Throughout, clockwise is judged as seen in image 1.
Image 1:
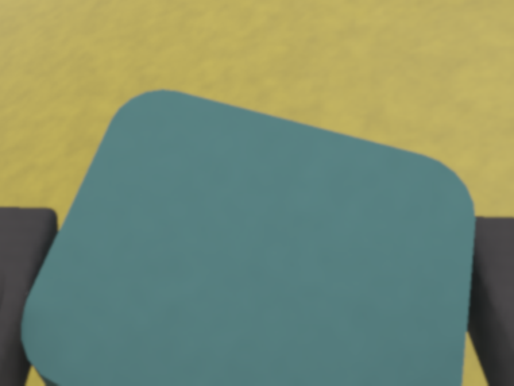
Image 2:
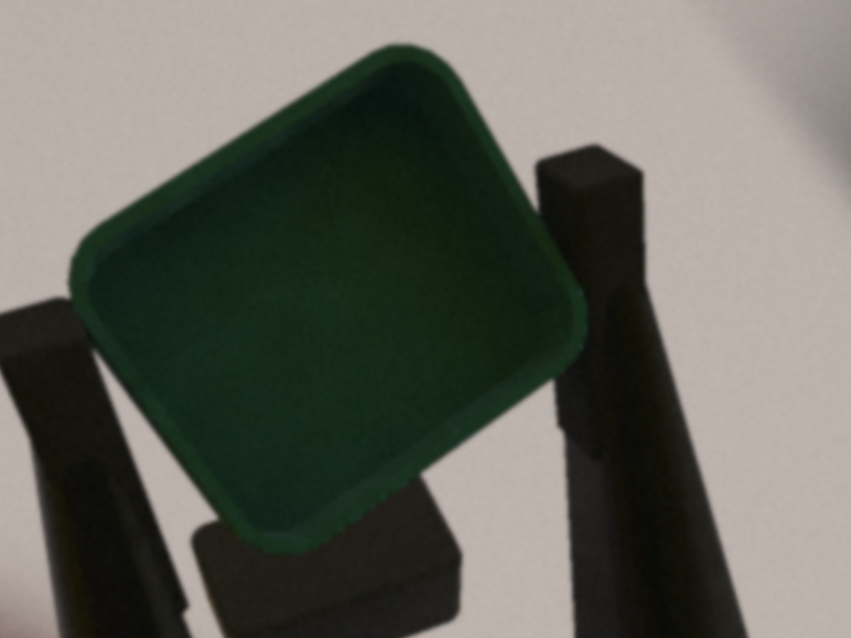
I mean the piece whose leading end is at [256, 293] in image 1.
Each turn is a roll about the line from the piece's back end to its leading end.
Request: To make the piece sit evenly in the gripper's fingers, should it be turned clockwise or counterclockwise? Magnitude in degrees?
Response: counterclockwise, 16 deg
